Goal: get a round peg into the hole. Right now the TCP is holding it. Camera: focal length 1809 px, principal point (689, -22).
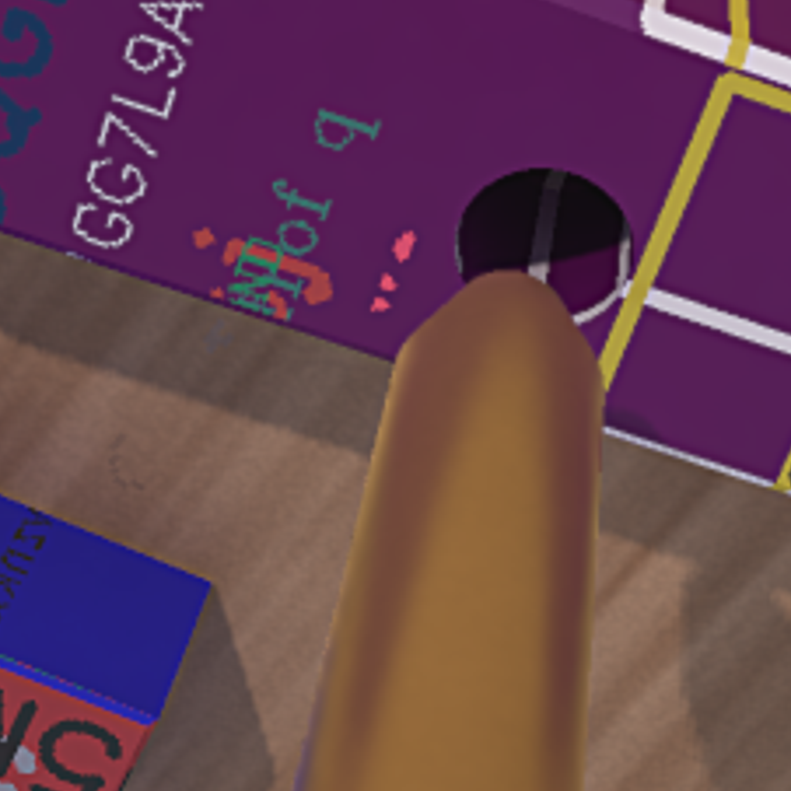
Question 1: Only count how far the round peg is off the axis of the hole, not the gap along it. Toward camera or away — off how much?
4 mm toward the camera.
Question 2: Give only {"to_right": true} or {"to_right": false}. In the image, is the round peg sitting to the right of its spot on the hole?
{"to_right": false}
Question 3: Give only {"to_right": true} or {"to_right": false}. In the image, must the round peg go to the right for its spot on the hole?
{"to_right": true}
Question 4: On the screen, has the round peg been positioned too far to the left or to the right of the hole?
It has been positioned too far to the left.
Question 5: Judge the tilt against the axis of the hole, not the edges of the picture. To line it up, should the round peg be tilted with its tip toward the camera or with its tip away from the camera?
Tilt it 3° with its tip away from the camera.
